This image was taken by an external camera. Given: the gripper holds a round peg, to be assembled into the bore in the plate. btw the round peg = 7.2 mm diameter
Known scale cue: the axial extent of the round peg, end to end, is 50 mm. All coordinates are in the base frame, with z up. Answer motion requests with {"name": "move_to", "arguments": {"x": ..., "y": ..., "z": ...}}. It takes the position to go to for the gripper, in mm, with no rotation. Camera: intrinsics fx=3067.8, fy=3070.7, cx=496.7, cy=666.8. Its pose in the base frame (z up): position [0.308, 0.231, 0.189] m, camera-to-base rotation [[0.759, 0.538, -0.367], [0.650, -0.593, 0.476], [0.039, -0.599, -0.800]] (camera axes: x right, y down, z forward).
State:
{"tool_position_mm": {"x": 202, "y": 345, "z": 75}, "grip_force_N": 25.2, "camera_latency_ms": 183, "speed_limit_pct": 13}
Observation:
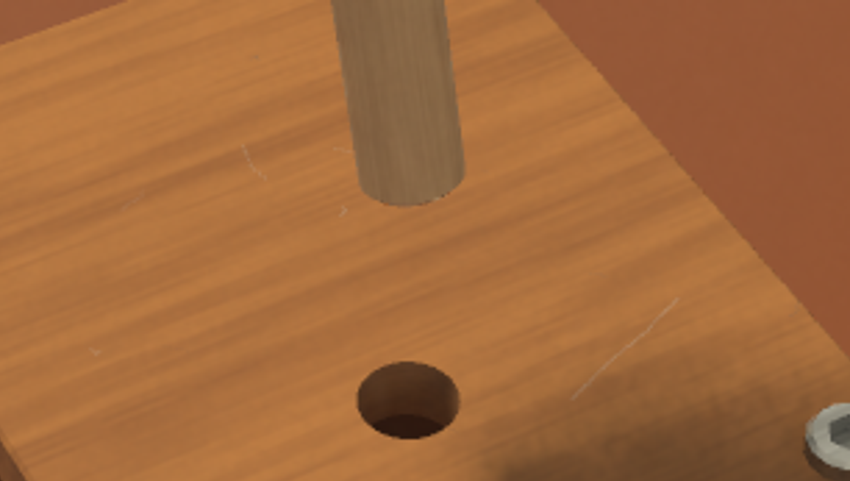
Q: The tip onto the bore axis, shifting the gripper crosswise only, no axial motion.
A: {"name": "move_to", "arguments": {"x": 202, "y": 345, "z": 75}}
